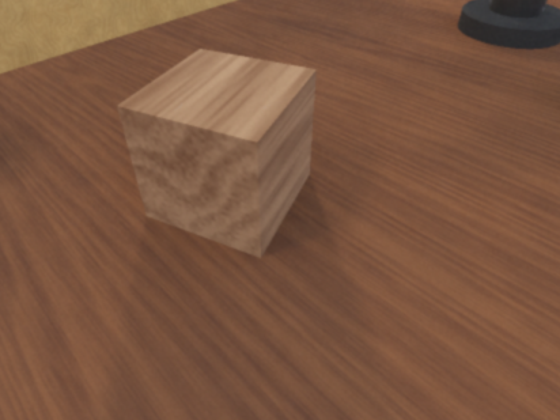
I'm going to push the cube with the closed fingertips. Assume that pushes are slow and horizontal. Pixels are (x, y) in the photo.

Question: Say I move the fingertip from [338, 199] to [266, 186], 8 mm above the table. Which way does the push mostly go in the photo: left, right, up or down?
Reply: left

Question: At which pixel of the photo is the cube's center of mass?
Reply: [228, 145]

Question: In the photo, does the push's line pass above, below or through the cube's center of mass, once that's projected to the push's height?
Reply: Through it

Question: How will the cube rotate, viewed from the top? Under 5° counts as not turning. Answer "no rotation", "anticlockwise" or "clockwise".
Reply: no rotation
